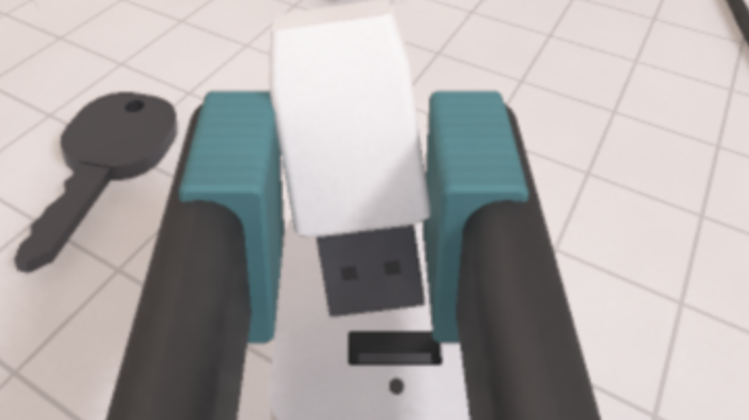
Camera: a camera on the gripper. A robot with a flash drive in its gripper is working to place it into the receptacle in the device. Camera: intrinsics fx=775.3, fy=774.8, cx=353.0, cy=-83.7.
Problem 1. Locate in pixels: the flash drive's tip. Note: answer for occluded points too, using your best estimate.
(377, 301)
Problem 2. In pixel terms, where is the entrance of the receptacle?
(394, 347)
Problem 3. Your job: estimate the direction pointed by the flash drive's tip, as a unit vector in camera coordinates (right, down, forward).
[0.15, 0.98, 0.14]
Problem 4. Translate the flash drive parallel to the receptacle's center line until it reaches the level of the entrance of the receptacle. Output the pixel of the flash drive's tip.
(376, 359)
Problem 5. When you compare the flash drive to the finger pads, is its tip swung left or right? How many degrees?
9 degrees right
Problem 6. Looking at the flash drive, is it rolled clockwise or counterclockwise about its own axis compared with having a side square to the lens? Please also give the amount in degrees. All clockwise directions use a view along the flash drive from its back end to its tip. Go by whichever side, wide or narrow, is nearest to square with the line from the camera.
5 degrees clockwise
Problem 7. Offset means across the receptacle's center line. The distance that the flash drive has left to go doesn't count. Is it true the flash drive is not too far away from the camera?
Yes
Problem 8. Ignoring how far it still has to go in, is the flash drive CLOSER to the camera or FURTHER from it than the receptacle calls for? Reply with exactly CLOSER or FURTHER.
CLOSER
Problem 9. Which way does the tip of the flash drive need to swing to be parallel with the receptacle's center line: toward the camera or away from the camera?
away
